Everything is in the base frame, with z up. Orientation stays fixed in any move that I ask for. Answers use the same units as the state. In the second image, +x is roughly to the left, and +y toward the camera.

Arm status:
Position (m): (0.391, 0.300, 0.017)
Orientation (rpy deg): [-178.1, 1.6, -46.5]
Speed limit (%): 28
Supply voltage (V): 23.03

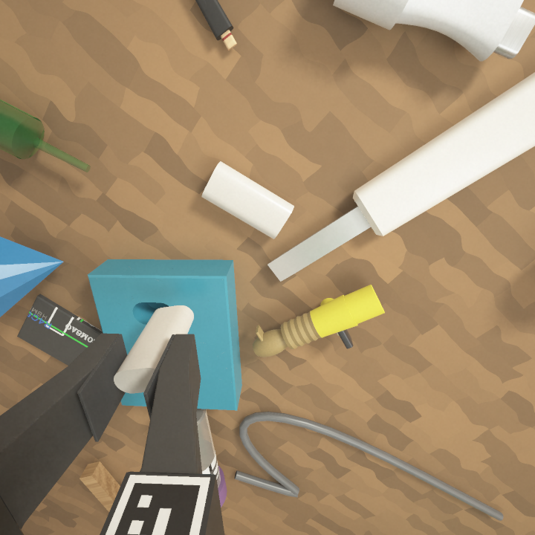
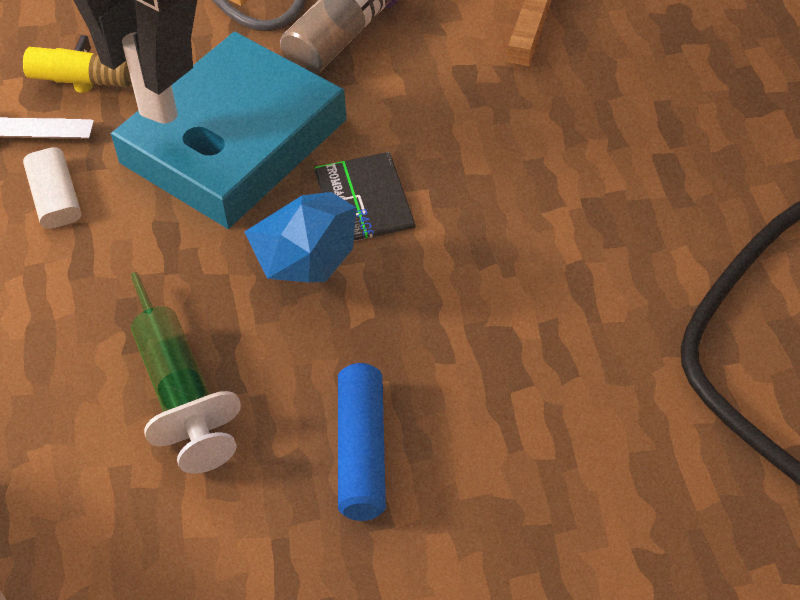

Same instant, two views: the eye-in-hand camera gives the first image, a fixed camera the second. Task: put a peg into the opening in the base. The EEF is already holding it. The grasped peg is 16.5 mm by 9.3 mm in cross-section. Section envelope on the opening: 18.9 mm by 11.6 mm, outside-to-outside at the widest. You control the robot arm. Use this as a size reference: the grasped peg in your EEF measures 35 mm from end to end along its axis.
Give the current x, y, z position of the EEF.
(0.391, 0.300, 0.017)

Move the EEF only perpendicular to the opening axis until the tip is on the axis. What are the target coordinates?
(0.375, 0.306, 0.017)

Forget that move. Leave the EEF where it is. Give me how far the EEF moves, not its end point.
(0.000, 0.000, 0.000)
